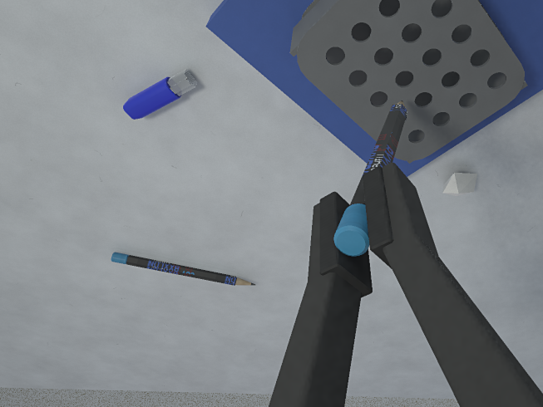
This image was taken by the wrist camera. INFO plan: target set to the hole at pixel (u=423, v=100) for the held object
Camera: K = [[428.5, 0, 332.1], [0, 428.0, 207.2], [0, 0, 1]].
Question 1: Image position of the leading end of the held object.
(402, 101)
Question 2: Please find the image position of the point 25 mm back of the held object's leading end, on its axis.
(397, 114)
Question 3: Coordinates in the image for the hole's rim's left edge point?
(414, 102)
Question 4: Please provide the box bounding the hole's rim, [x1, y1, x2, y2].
[414, 92, 432, 107]
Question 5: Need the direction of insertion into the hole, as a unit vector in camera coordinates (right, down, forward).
[-0.01, -0.72, 0.70]
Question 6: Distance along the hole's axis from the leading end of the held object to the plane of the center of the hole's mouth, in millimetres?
7.9 mm
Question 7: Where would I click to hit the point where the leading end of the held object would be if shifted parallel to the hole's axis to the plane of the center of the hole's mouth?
(400, 94)
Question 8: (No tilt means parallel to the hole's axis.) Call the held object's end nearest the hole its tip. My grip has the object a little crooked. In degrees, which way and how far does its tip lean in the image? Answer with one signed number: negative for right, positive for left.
-8°
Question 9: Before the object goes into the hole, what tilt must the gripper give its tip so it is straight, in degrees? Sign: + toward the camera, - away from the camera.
+20°
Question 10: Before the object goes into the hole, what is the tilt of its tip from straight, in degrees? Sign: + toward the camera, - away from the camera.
-20°
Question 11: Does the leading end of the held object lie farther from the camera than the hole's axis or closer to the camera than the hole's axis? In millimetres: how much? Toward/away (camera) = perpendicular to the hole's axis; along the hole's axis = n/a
8.6 mm closer
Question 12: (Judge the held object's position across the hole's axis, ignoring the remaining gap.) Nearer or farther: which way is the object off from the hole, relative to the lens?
Nearer
